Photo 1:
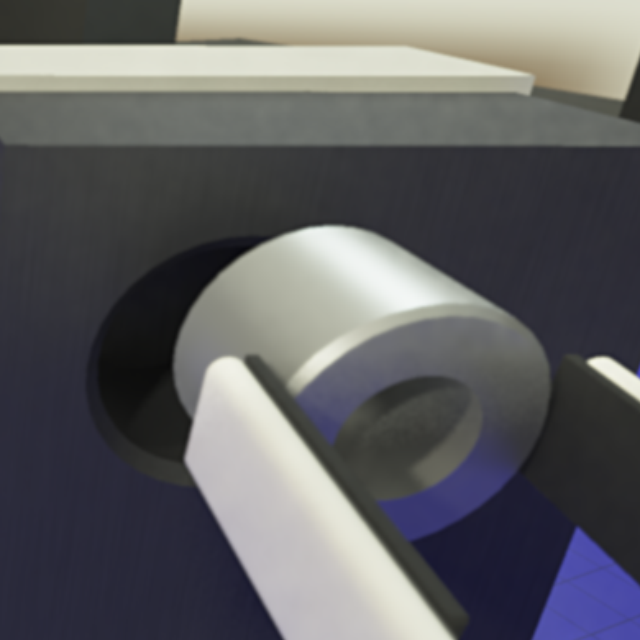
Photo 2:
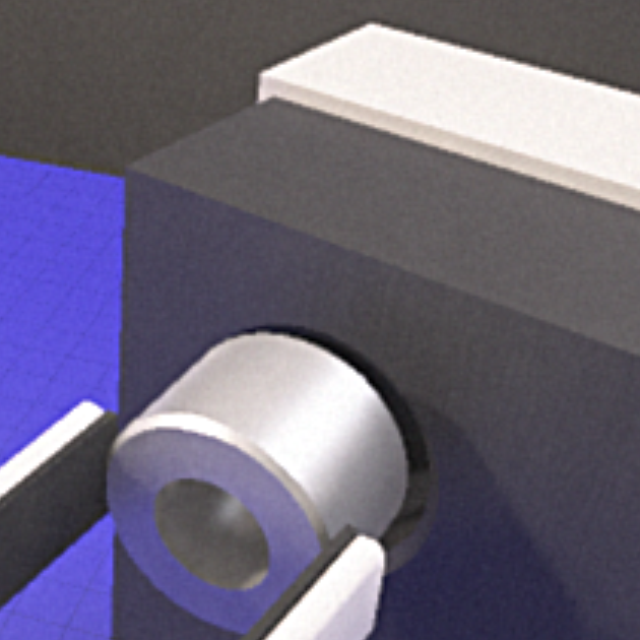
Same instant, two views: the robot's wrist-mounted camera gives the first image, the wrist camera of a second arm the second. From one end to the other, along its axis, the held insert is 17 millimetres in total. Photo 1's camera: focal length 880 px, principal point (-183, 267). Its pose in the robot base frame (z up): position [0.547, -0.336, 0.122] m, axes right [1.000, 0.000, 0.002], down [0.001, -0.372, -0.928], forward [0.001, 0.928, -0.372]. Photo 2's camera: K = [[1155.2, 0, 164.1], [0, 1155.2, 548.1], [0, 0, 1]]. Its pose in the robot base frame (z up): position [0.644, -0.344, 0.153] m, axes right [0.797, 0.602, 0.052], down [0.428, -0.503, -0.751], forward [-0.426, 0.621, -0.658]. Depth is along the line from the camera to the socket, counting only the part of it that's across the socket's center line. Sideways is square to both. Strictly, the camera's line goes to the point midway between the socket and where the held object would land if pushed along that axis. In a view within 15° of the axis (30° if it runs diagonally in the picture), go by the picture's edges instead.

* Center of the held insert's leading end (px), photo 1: (298, 343)
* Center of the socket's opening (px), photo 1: (227, 368)
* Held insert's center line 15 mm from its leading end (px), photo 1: (394, 429)
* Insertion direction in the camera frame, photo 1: [0.00, -0.37, 0.93]
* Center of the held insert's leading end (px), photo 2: (291, 445)
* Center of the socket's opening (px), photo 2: (307, 458)
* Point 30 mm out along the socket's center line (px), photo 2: (149, 595)
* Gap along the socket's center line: 8.8 mm
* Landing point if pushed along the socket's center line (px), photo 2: (333, 410)
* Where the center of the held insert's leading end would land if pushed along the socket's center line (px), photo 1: (259, 308)
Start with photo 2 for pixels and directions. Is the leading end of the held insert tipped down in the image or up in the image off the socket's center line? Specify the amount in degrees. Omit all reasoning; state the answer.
Up, 6°
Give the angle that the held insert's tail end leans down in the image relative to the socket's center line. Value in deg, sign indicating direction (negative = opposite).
+6
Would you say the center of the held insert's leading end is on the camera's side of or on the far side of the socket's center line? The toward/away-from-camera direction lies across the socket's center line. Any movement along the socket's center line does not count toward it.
Camera's side
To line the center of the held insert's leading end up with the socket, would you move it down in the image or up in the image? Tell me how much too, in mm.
Down, 2.2 mm
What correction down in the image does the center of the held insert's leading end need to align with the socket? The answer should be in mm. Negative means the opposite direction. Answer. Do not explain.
+2.2
